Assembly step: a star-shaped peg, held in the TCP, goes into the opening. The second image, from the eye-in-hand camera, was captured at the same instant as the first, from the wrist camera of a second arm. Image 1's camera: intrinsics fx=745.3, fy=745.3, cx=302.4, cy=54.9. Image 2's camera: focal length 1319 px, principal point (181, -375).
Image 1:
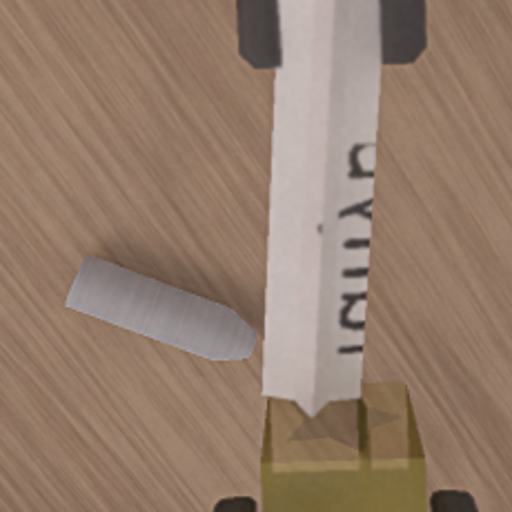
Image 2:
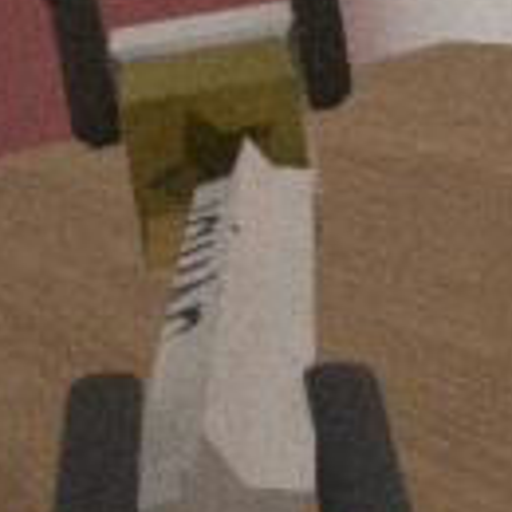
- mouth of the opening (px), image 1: (339, 418)
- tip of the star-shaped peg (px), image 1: (310, 387)
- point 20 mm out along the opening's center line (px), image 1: (334, 275)
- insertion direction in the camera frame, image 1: [0.04, 1.00, 0.05]
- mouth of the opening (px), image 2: (220, 174)
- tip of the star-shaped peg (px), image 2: (258, 198)
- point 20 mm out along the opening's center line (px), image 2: (227, 261)
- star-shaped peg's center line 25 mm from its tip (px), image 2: (247, 297)
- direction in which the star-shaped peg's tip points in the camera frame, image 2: [0.10, 0.06, 0.99]
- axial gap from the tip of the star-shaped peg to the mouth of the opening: 4 mm
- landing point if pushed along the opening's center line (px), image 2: (256, 184)
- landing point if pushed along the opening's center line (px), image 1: (311, 412)
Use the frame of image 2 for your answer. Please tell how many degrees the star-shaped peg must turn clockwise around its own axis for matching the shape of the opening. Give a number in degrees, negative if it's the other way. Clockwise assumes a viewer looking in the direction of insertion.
-16
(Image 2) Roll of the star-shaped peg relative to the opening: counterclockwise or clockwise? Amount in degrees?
16° clockwise
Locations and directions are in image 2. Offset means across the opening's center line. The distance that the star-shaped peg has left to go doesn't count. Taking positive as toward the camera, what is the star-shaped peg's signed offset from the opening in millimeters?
-2 mm
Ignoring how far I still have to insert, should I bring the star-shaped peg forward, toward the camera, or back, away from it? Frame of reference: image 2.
I should bring it forward.
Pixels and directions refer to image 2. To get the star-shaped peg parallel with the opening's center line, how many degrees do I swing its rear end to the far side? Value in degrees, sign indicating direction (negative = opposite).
5
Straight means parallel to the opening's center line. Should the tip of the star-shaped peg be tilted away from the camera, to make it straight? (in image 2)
No
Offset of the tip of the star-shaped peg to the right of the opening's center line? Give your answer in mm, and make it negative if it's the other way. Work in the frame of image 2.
4
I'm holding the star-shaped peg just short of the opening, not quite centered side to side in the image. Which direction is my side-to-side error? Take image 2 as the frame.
Rightward.
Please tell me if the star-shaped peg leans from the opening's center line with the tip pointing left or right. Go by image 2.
right
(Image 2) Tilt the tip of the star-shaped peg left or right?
Left
